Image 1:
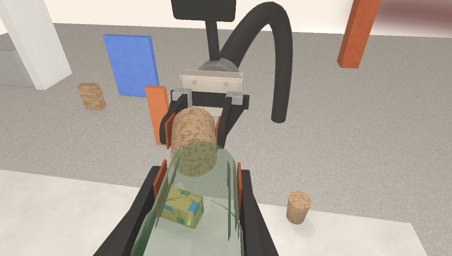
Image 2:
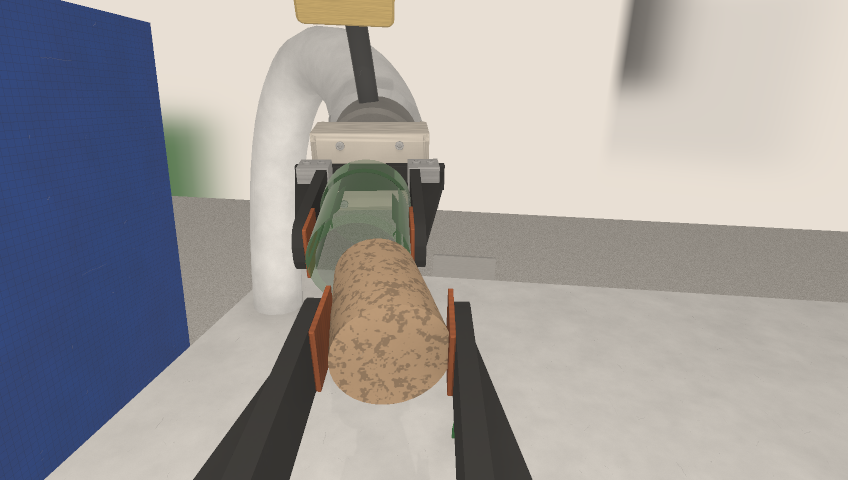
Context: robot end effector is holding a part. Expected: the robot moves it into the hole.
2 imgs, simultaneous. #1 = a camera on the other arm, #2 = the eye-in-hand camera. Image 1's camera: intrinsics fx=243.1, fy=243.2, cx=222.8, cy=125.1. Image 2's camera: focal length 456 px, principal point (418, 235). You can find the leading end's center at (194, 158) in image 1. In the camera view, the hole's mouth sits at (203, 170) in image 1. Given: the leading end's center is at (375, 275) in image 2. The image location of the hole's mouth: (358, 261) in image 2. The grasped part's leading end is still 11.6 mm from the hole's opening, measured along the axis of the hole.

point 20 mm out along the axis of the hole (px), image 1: (206, 153)
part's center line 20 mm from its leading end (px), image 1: (194, 142)
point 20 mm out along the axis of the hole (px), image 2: (354, 290)
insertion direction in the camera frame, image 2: [-0.05, -0.45, 0.89]
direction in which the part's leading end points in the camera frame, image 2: [-0.18, -0.42, 0.89]
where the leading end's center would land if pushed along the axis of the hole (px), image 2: (376, 259)
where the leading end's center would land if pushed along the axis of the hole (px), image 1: (191, 168)
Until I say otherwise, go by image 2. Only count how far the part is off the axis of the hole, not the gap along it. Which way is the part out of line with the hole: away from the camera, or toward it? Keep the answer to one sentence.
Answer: It is out of line toward the camera.
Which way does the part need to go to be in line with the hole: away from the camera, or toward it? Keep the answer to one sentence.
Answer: It needs to go away from the camera.
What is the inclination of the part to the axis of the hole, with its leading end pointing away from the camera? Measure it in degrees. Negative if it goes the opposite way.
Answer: 2.4
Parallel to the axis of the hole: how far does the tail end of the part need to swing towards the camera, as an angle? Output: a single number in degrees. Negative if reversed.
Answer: -2.4
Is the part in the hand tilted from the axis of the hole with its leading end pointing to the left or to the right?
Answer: left
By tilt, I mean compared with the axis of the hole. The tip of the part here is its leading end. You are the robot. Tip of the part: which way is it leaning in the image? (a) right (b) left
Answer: b
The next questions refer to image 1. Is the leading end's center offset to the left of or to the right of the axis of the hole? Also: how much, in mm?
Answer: 7 mm left
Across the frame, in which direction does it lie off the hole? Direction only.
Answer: left
